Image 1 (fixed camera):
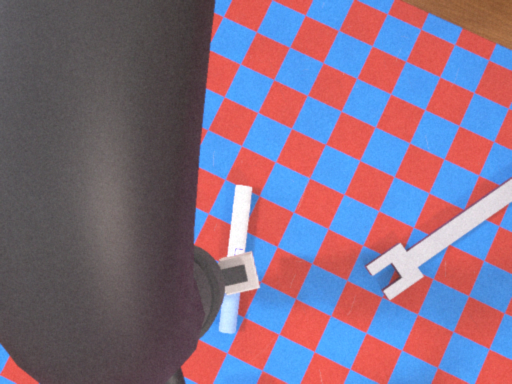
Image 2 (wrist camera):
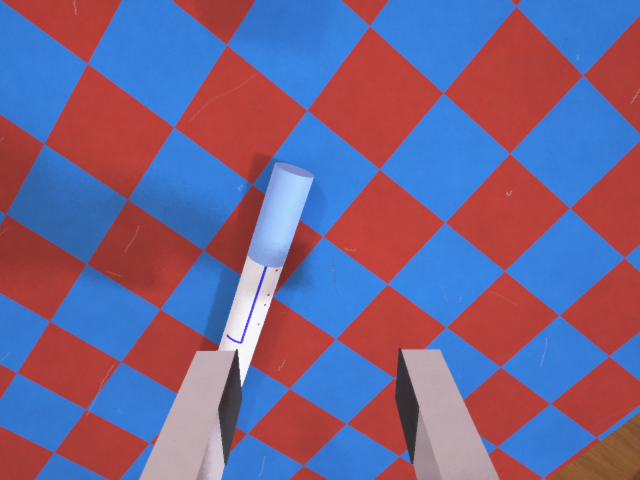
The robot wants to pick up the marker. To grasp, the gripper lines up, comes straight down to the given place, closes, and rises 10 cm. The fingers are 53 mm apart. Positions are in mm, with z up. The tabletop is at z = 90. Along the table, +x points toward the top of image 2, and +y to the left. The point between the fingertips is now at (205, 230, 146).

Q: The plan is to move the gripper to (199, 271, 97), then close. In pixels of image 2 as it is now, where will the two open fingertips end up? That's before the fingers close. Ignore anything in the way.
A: (170, 313) and (287, 312)

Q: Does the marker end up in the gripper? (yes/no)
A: yes

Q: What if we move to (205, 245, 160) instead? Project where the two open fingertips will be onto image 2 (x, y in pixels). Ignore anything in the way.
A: (183, 406) and (356, 405)

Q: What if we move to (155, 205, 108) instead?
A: (314, 407) and (427, 406)

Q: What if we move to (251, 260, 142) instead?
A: (135, 241) and (308, 240)
